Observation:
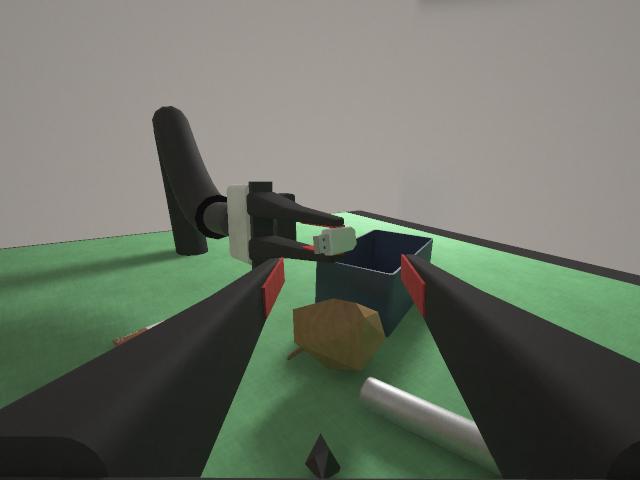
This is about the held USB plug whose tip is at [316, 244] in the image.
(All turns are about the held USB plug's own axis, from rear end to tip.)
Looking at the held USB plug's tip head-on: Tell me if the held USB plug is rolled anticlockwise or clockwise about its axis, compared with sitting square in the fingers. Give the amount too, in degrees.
7° anticlockwise
